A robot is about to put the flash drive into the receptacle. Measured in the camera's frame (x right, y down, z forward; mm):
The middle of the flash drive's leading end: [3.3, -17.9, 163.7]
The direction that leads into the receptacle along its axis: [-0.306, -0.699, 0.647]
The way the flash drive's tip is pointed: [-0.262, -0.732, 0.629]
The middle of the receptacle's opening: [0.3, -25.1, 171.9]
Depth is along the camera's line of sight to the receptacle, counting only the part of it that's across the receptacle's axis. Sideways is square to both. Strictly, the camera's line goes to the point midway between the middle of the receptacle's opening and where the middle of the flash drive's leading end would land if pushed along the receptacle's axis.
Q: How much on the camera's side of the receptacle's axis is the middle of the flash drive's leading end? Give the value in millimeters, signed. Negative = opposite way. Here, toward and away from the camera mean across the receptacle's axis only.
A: 1.2
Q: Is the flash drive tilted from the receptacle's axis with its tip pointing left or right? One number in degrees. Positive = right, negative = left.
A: 3
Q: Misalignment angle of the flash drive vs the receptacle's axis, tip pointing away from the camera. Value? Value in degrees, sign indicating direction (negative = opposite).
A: -1
